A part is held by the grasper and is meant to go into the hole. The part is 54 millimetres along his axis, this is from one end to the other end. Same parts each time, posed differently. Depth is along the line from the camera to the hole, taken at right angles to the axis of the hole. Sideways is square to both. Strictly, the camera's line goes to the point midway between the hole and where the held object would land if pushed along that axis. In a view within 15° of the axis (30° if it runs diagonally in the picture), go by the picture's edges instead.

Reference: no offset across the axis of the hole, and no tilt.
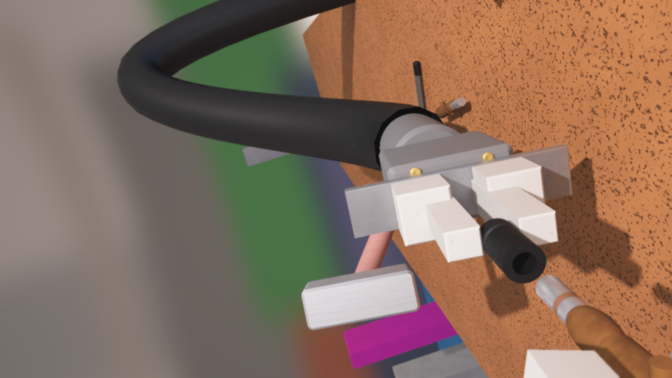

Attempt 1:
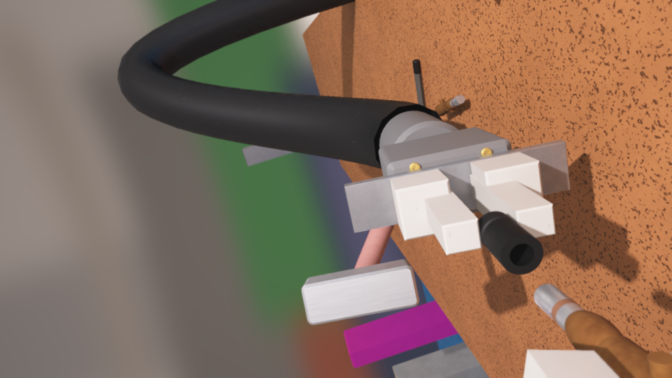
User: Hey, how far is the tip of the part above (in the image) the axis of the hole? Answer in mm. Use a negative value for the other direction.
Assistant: -3
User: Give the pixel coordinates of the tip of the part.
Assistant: [546, 295]

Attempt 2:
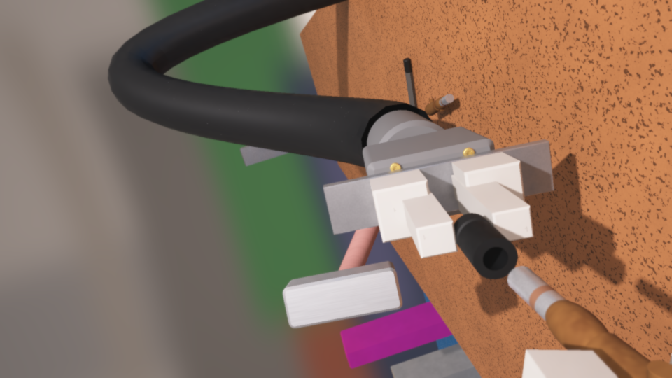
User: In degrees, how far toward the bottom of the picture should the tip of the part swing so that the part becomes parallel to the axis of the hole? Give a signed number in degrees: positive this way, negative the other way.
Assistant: 5
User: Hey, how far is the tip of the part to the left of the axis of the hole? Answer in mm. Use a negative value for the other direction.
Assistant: -2
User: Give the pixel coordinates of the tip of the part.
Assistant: [519, 277]
